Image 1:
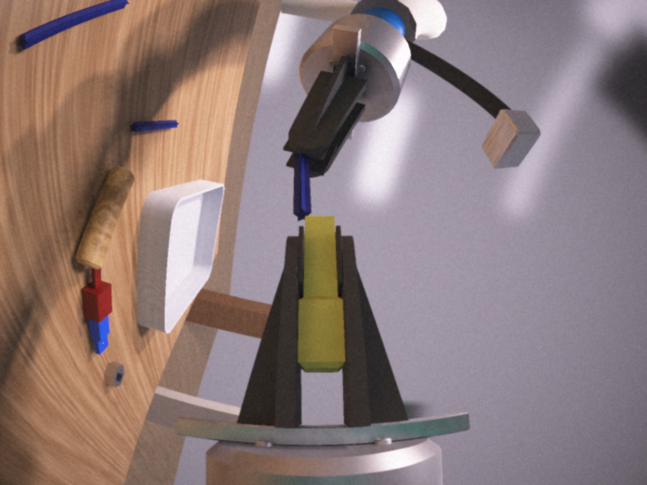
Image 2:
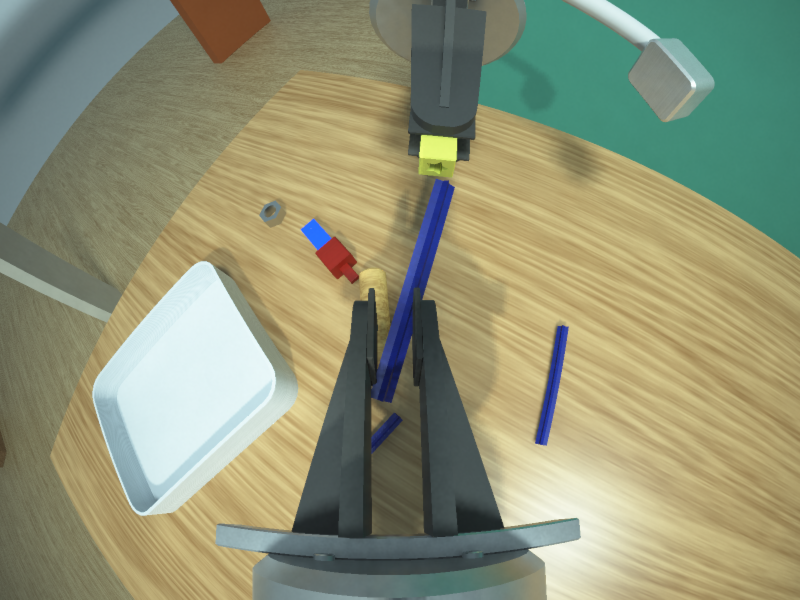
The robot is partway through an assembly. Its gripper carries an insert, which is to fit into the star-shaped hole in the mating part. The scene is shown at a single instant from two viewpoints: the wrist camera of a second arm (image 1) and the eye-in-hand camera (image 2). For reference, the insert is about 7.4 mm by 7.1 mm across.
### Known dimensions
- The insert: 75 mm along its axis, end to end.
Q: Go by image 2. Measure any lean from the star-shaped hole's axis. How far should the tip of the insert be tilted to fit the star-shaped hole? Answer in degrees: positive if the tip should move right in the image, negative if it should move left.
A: -11°
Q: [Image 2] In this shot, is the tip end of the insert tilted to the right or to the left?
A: It's tilted to the right.
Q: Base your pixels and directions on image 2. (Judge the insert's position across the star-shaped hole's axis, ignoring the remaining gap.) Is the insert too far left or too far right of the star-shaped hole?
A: right
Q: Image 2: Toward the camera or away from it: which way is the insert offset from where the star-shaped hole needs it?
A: Away
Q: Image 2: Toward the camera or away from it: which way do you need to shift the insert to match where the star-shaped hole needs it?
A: Toward
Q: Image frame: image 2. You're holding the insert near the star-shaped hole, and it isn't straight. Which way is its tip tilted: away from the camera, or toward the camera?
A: toward
